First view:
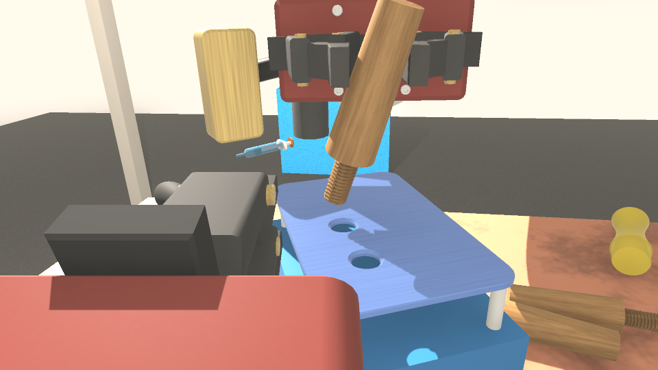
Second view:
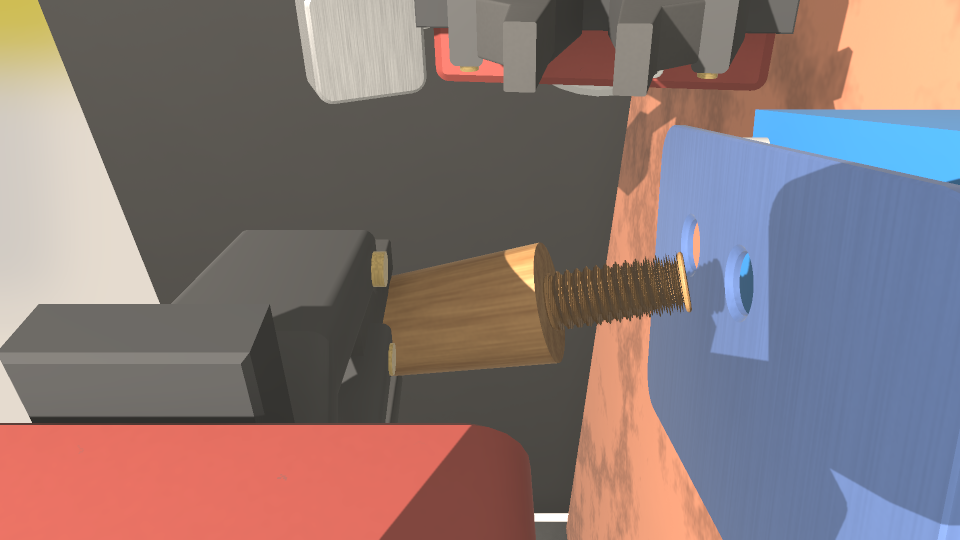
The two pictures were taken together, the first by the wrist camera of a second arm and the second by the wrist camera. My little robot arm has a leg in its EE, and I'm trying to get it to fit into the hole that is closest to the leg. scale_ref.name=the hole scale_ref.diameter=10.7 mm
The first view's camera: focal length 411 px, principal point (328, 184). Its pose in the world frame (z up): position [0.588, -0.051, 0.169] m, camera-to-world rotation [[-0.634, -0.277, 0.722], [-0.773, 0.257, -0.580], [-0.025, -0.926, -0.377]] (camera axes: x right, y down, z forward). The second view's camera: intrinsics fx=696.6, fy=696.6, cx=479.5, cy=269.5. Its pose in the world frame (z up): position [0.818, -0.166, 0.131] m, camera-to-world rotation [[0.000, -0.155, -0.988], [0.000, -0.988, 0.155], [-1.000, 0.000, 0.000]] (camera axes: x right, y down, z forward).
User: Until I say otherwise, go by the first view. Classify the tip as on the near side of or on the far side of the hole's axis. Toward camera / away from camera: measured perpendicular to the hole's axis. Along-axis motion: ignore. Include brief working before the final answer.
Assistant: The first view: tip at (334, 198), hole at (343, 224)
The second view: tip at (687, 281), hole at (738, 283)
Let g be the gap along the axis, d the offset away from the first view's camera, and s the offset to the right in the first view
s ≈ -3.4 mm
In the first view it looks 11.2 mm out along the axis: 0.89 g + 0.47 d + 0.01 s = 11.2
In the second view it looks 7.5 mm out along the axis: 0.94 g - 0.29 d + 0.19 s = 7.5
Solving: g = 10.1 mm, d = 4.7 mm
=> Far side
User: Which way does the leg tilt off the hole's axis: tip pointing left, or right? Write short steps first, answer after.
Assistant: Tip at (334, 198)
50 mm back along its center line: (372, 86)
If it were straight, that would be at (332, 76)
The difference has a component of 39.8 px right
At about 2.74 px/mm, that's 39.8 / 2.74 = 14.5 mm
Its back end leans asin(14.5 / 50) = 17° that way, so its tip points left
=> Left
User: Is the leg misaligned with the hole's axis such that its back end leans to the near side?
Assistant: Yes
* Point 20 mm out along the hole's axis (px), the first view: (342, 180)
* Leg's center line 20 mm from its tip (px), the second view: (562, 300)
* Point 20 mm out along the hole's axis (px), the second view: (616, 283)
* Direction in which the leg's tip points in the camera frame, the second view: [0.94, -0.16, -0.30]
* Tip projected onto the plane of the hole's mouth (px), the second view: (752, 281)
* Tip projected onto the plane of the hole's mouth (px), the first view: (335, 219)
